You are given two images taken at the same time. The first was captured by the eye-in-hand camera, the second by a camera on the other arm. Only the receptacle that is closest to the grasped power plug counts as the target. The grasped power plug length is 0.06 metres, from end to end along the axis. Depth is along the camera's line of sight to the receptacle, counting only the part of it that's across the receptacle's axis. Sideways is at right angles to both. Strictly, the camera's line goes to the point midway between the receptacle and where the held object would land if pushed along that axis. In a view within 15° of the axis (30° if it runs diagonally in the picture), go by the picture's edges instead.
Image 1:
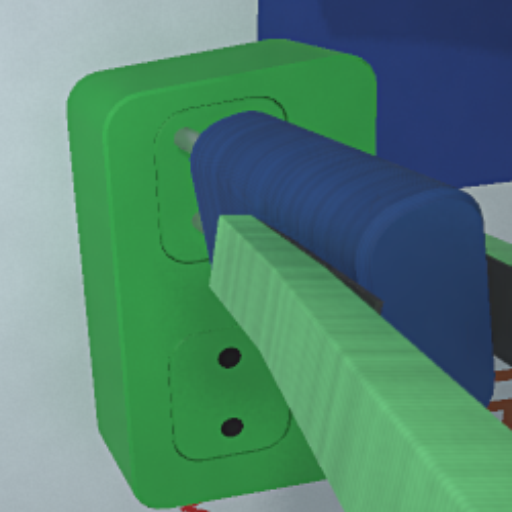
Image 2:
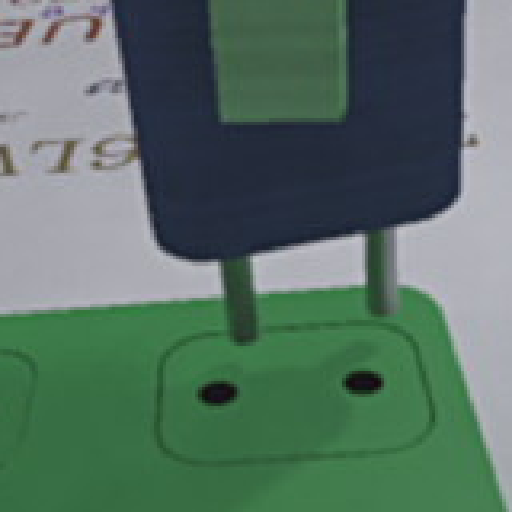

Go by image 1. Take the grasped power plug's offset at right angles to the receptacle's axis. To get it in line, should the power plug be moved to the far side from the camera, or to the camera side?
To the far side from the camera, 8.8 mm.
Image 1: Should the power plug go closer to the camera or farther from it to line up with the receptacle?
Farther
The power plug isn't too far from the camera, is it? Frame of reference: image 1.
No, it isn't.
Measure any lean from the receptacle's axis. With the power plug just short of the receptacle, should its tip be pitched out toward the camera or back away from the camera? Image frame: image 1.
Back away from the camera
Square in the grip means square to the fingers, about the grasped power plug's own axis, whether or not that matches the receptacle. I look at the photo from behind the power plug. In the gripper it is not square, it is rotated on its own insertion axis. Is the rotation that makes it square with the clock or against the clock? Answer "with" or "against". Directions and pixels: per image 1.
with
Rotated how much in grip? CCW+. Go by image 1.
+19°
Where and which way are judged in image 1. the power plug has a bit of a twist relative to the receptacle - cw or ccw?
ccw
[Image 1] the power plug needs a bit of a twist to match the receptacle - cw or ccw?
cw
